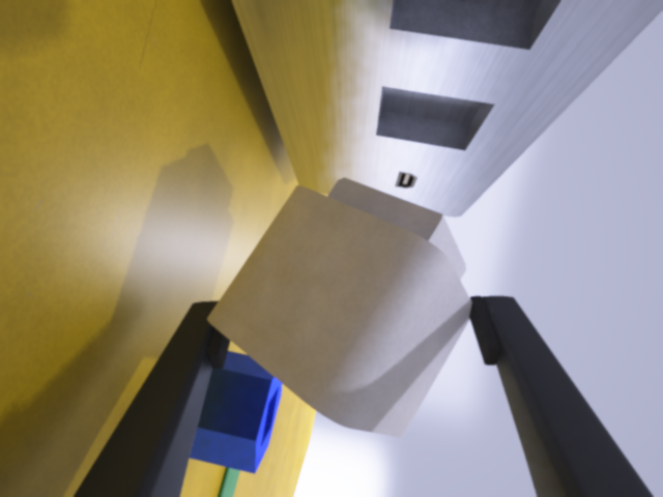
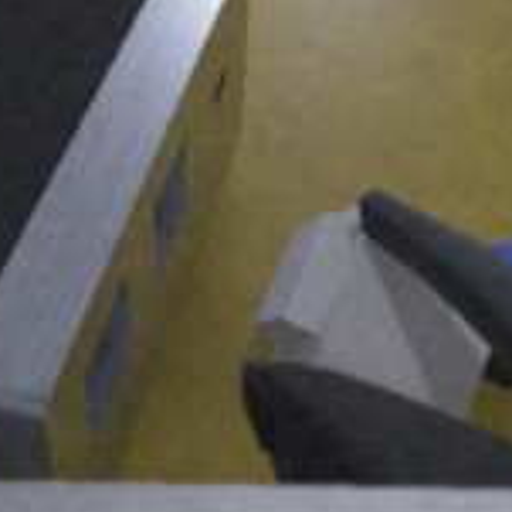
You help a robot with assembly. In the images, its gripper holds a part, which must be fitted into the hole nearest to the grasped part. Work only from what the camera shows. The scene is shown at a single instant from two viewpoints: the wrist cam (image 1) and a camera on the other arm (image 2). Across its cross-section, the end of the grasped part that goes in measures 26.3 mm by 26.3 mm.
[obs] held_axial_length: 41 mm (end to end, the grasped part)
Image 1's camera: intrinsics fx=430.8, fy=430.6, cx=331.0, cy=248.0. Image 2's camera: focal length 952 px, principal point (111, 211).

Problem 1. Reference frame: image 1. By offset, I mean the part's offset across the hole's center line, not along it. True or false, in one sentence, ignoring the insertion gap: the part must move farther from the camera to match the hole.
True, it must move farther from the camera.
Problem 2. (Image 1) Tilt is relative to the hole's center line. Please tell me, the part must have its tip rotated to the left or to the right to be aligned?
To the left.
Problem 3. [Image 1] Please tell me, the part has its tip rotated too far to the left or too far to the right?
Too far to the right.
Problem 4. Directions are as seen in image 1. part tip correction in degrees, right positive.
-21
